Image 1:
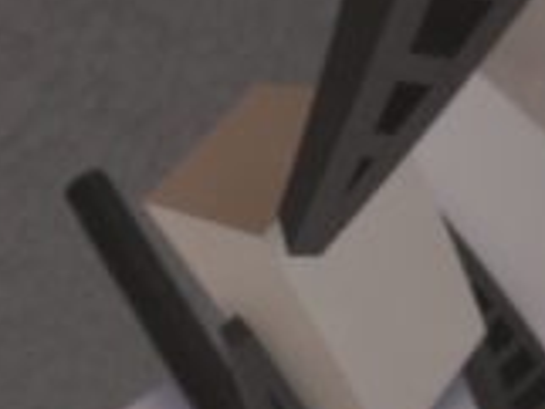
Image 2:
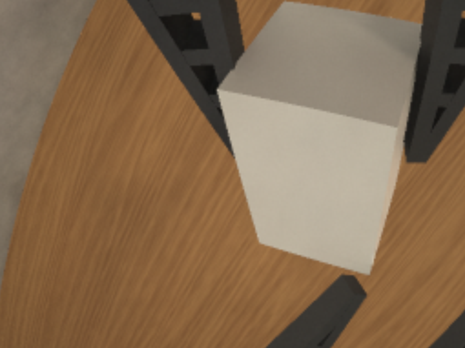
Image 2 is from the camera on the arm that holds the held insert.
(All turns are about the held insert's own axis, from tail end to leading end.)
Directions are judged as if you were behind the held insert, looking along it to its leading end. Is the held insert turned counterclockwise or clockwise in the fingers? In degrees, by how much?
17° clockwise
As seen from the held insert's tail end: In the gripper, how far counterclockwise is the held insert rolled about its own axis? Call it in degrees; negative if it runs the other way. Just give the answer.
-17
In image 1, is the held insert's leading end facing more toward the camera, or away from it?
Toward
